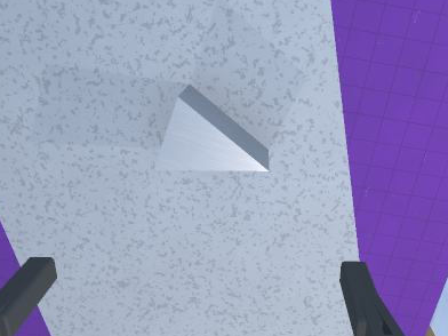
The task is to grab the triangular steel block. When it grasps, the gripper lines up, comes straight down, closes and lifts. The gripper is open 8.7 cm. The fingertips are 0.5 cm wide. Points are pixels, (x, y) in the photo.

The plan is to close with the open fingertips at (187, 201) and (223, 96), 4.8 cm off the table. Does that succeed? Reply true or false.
false
